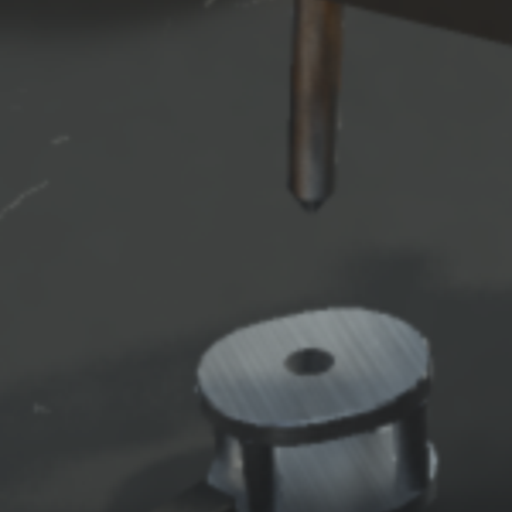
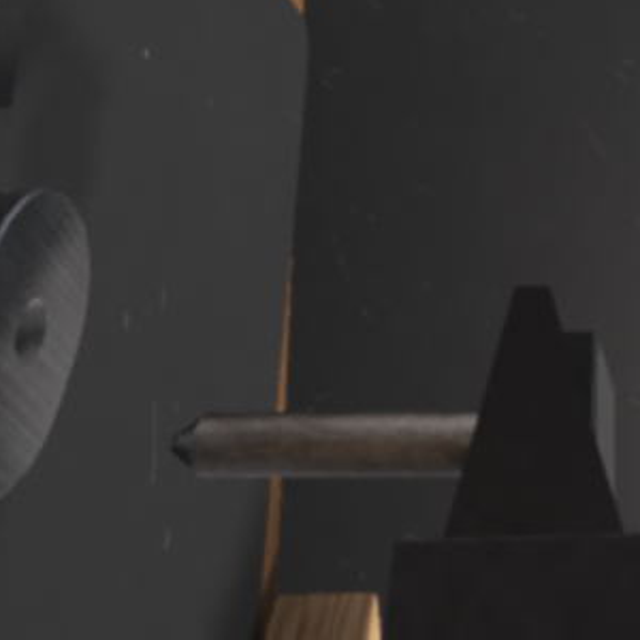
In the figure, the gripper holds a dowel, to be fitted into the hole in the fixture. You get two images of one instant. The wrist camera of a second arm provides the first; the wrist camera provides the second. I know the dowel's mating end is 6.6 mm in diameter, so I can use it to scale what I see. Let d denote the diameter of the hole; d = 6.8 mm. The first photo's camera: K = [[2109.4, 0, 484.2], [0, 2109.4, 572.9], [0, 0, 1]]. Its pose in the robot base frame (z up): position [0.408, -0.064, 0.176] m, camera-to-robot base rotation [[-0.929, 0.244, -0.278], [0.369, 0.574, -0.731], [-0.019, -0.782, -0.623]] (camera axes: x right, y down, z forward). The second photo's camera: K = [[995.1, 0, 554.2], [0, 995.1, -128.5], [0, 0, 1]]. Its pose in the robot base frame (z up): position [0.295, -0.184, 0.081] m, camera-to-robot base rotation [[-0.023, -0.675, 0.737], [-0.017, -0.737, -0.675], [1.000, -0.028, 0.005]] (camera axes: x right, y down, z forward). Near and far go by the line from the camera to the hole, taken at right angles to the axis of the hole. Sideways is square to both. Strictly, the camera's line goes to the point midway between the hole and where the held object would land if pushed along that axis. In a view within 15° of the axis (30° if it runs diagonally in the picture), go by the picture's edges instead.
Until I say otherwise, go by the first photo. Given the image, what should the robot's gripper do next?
Tilt the dowel's rear end 5.7° left and 6.5° to the far side, pivoting on its tip. Shift the dowel 2 mm left and 18 mm to the near side. Then slide it straight in.
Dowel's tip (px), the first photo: [310, 210]
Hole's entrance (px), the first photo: [309, 362]
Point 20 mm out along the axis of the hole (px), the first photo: [298, 231]
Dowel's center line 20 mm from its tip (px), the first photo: [315, 83]
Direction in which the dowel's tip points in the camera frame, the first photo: [-0.09, 0.71, 0.70]
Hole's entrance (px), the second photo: [31, 331]
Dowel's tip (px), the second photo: [173, 444]
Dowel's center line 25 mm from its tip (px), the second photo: [375, 443]
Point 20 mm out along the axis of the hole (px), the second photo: [209, 326]
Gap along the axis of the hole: 13 mm
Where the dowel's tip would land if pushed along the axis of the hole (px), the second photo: [63, 448]
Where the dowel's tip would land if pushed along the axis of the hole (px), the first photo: [317, 292]
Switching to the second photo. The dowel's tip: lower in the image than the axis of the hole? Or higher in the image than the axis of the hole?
Lower
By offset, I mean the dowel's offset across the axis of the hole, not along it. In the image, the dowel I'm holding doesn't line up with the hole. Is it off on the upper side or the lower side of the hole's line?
lower
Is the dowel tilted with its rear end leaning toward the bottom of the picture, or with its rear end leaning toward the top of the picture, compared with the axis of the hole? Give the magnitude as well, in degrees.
0.8° down
